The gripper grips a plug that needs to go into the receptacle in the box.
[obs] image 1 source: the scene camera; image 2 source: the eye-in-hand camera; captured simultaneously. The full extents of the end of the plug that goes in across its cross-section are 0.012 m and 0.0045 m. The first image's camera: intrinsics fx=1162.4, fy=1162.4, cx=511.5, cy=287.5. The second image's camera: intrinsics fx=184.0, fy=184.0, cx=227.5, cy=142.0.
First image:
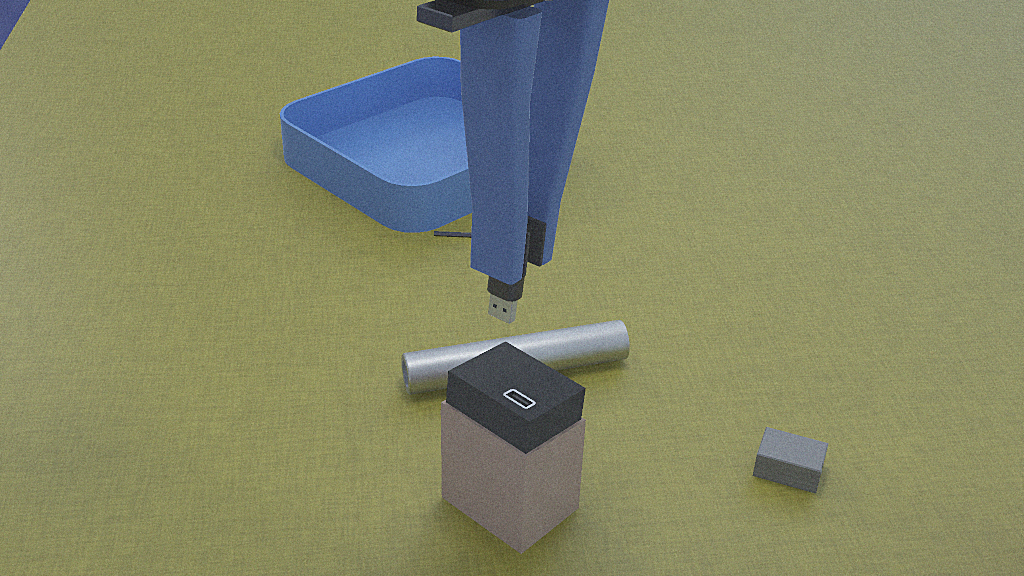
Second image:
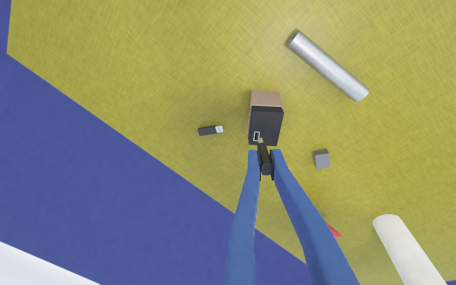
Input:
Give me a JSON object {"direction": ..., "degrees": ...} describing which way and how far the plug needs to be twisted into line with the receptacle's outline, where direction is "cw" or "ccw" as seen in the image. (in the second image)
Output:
{"direction": "cw", "degrees": 7}

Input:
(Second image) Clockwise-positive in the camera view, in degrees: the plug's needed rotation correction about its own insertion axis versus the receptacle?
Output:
7°

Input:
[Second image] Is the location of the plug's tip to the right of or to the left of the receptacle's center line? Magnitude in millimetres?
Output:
Right, 3.2 mm

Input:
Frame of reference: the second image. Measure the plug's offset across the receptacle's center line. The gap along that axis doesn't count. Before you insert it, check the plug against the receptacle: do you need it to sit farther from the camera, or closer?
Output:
Farther

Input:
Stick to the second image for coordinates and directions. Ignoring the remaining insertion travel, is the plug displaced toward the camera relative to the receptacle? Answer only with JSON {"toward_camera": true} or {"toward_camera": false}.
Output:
{"toward_camera": true}

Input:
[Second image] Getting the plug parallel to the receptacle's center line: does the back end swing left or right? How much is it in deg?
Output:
Left, 2°

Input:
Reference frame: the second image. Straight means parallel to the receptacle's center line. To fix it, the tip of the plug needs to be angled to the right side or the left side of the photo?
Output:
It needs to be angled to the right side.
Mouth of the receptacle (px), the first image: (519, 398)
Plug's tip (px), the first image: (501, 317)
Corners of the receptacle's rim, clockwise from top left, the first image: (505, 394), (513, 390), (533, 402), (525, 407)
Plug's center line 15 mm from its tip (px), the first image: (505, 287)
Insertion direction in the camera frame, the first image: [-0.09, 0.86, 0.51]
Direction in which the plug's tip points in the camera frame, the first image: [-0.12, 0.87, 0.48]
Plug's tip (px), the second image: (260, 142)
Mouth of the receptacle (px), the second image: (256, 136)
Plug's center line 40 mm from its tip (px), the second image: (265, 165)
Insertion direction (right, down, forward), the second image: [0.05, -0.56, 0.83]
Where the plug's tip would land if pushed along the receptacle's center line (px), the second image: (257, 126)
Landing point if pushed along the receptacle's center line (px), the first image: (494, 384)
